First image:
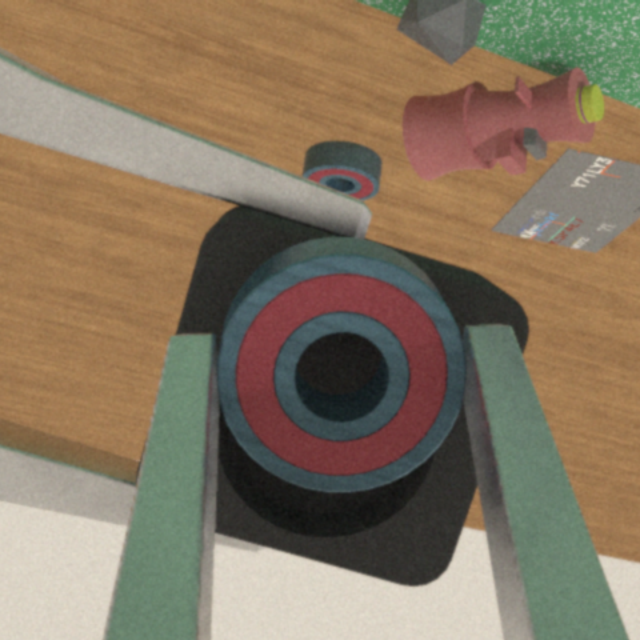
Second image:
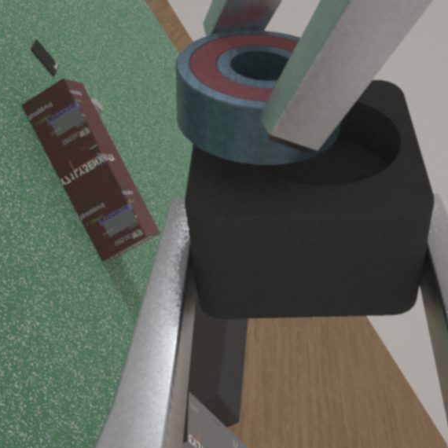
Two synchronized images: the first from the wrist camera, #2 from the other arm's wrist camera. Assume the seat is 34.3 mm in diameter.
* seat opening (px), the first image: (326, 432)
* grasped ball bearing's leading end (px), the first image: (337, 352)
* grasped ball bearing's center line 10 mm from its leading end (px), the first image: (341, 373)
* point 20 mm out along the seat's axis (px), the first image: (331, 468)
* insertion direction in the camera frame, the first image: [-0.02, -0.21, 0.98]
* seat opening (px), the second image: (322, 137)
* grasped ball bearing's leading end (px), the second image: (258, 118)
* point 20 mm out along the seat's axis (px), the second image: (324, 53)
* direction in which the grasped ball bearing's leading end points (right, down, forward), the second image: [-0.09, 0.77, 0.63]
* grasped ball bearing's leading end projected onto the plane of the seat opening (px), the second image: (260, 145)
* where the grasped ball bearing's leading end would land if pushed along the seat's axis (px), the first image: (336, 344)

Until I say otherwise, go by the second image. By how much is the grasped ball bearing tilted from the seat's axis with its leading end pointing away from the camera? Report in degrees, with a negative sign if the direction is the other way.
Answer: -2

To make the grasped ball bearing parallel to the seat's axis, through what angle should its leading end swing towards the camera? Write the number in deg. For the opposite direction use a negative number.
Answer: -2

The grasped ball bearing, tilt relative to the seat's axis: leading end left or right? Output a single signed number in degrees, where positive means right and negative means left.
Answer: -6

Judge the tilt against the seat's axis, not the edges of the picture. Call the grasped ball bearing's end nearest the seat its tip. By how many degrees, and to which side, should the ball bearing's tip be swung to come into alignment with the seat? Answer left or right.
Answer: 6 degrees, right

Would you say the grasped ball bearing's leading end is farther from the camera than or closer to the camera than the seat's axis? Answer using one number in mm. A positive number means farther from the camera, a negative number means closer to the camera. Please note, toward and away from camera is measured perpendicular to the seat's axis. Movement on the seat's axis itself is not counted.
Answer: -3.0

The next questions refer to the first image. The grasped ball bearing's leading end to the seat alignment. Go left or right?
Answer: left

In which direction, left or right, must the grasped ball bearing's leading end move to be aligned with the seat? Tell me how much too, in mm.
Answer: left, 1.4 mm
